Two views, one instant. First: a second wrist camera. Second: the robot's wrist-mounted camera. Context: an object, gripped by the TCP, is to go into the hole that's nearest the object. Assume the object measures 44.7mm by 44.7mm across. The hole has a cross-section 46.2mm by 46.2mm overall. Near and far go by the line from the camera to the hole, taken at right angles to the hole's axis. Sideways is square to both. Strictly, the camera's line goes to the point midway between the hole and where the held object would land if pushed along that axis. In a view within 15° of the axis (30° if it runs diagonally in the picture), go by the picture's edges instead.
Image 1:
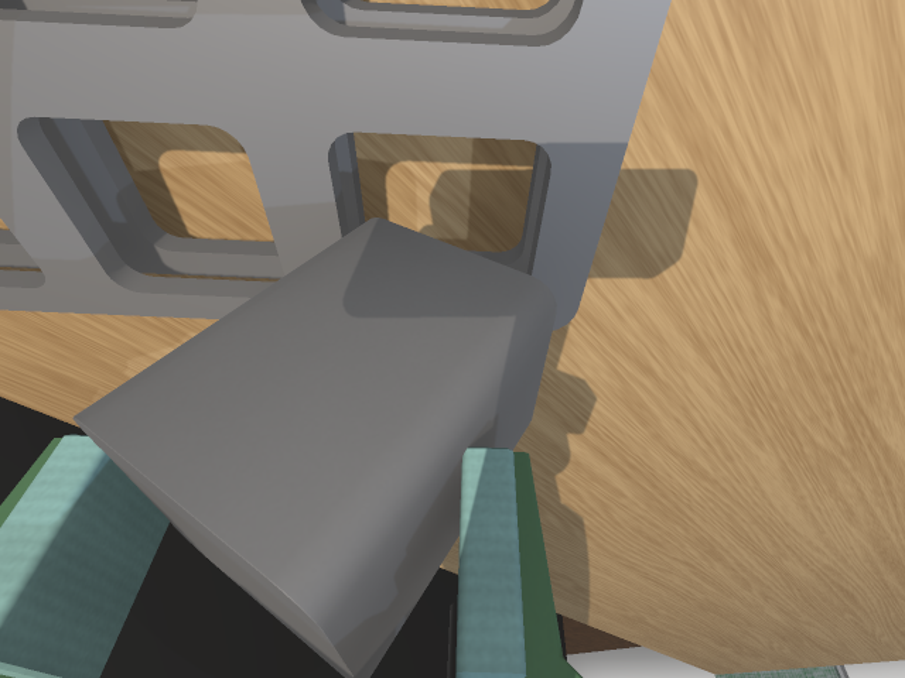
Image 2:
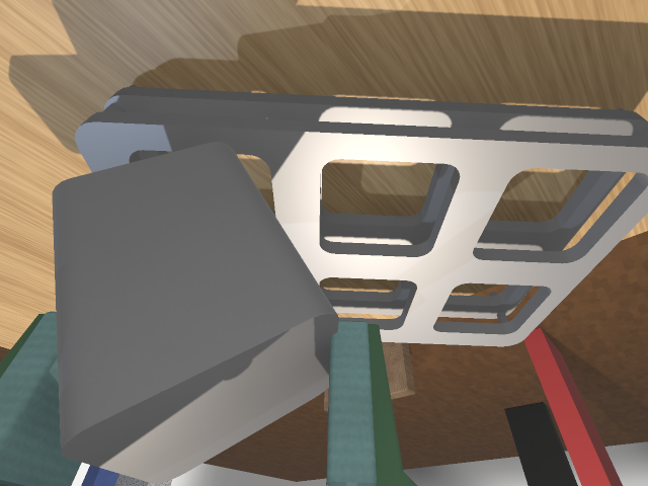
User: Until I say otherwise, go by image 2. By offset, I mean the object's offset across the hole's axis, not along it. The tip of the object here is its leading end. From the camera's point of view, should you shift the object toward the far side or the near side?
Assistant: The far side
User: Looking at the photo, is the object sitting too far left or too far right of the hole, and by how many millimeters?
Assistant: Too far left, 9.0 mm
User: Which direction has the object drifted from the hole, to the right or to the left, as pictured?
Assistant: It has drifted to the left.
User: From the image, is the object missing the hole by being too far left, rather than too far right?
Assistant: Yes
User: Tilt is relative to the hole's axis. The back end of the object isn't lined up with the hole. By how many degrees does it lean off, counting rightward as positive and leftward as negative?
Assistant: +27°
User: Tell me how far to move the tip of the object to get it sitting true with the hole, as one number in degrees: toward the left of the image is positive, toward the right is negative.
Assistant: -27°
